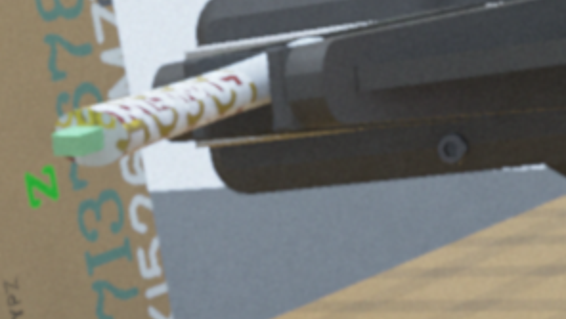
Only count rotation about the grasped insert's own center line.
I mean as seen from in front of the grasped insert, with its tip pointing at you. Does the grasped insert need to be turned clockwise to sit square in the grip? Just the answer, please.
no

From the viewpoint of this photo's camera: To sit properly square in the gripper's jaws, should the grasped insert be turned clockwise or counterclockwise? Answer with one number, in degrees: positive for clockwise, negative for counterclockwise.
-7
